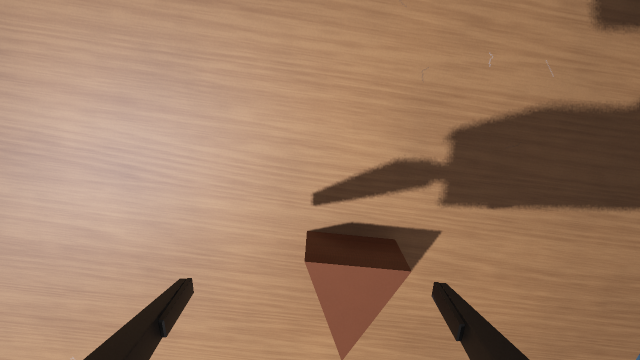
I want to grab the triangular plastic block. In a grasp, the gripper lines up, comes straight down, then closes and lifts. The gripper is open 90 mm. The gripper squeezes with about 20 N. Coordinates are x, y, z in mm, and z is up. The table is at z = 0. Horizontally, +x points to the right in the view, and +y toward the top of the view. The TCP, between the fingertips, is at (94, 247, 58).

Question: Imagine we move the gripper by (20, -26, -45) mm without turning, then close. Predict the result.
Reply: It's held firmly, and lifts cleanly.

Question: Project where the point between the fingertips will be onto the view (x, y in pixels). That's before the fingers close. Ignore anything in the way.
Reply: (350, 272)
